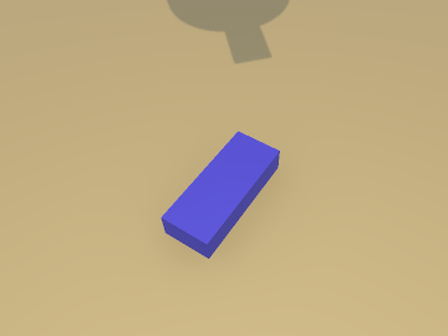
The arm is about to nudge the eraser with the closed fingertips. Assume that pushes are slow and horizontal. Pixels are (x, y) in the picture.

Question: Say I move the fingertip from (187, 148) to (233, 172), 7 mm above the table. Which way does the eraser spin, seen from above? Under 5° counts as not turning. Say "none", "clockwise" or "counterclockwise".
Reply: clockwise

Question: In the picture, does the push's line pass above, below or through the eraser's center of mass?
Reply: Above it

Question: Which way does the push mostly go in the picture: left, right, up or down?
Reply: right
